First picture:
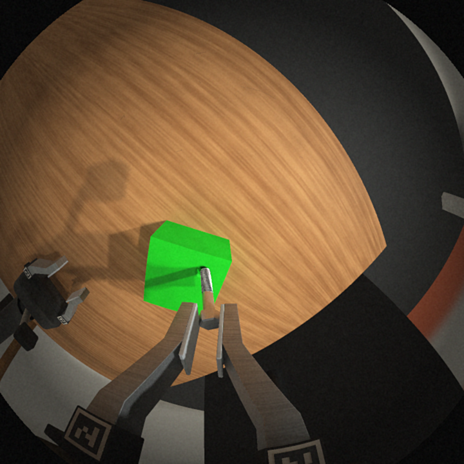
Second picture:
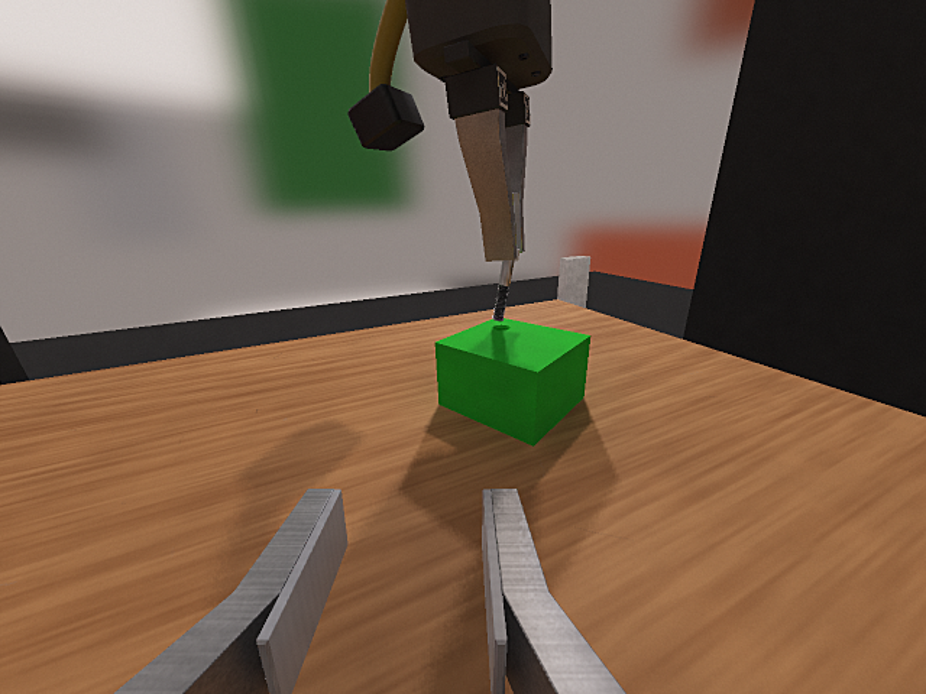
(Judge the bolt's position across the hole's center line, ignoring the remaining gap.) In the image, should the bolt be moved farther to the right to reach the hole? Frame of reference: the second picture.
Yes

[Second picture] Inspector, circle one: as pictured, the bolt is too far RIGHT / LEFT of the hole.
Left

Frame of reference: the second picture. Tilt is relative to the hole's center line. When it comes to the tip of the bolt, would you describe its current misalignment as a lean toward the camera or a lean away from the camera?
Toward

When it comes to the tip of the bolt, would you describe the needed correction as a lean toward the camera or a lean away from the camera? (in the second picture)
Away

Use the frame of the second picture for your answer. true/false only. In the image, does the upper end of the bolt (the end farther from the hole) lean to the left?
false

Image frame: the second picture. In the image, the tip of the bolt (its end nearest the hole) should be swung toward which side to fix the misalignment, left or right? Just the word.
right

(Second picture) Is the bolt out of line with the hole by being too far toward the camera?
No
